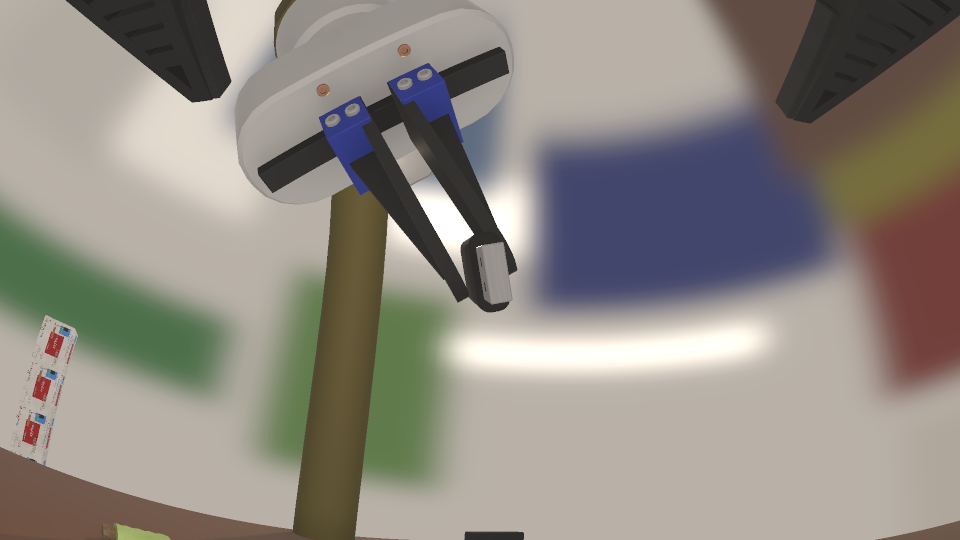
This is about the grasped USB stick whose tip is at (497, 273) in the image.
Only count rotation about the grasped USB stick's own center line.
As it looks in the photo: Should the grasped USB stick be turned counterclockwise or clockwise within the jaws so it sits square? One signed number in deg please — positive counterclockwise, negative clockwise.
+19
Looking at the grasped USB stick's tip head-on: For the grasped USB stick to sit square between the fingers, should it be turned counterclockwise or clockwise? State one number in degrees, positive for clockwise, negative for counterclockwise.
-19
